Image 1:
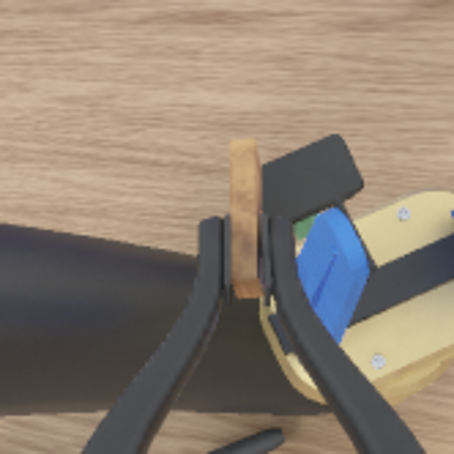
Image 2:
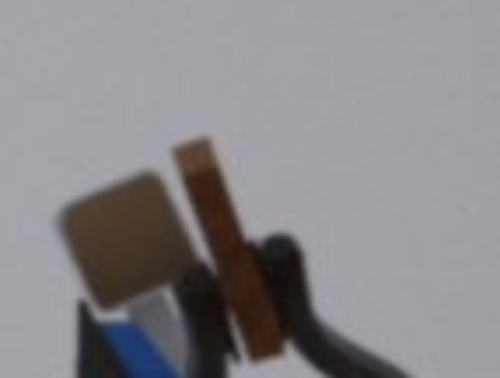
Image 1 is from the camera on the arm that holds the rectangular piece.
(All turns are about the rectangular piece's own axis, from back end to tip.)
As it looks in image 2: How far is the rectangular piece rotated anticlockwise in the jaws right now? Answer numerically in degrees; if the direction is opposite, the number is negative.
-10
